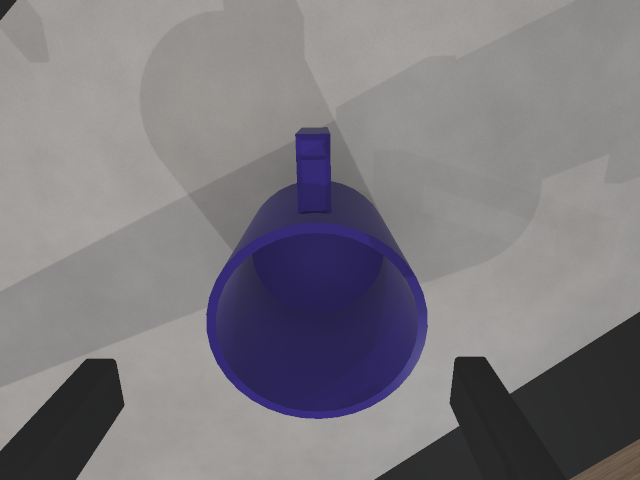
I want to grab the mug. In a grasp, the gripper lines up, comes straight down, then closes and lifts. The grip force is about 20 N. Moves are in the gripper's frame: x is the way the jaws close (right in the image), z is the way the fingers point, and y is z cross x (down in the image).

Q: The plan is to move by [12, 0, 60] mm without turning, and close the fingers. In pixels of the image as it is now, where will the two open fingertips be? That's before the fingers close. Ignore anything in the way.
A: [216, 290] and [436, 289]

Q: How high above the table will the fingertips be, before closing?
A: 54 mm

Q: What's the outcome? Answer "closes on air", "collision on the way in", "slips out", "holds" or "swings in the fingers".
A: holds
